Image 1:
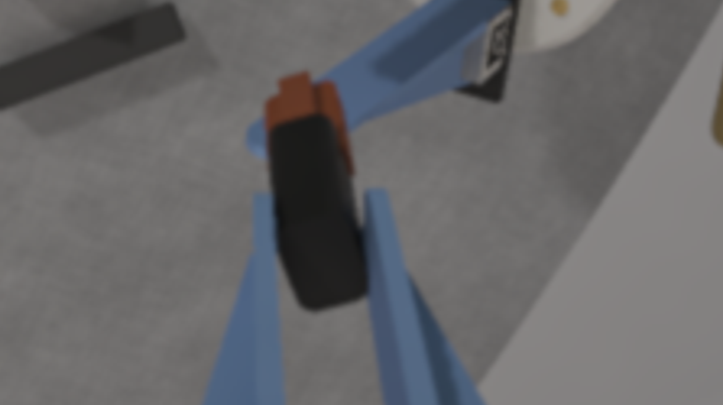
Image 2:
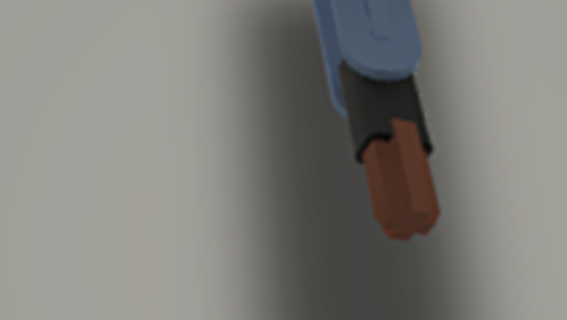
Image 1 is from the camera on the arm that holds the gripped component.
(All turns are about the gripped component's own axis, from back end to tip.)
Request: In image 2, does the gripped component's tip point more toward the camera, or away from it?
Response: Toward

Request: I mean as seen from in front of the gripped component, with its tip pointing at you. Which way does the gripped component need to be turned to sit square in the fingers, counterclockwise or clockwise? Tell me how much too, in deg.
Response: 16° counterclockwise

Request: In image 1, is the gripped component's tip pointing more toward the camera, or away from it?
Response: Away
